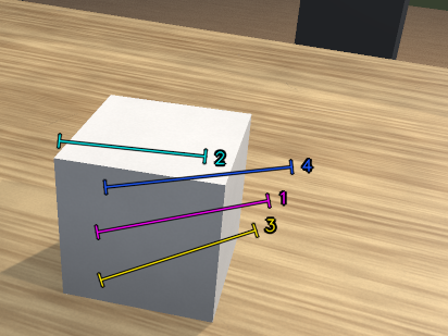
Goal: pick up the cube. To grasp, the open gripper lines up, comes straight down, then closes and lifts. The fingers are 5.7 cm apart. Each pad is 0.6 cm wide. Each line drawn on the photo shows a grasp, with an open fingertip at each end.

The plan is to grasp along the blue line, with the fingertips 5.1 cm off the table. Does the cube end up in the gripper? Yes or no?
No
